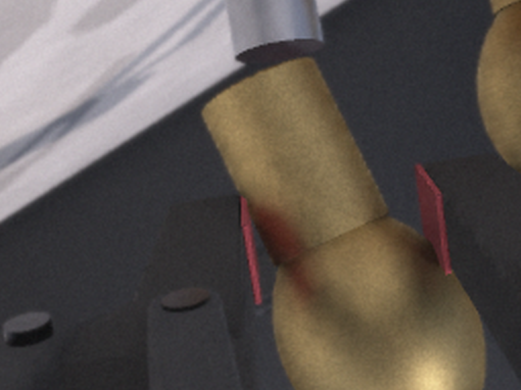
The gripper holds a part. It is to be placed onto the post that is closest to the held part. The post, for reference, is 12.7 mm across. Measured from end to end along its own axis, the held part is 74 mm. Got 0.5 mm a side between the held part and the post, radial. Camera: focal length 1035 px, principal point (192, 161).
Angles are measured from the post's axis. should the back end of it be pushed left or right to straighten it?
left
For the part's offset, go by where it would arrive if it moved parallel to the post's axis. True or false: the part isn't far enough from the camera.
True
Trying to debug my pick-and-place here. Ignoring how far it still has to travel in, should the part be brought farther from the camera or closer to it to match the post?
Farther
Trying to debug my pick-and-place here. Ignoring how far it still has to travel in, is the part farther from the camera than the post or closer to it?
Closer
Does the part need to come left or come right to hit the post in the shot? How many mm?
Right, 3.8 mm
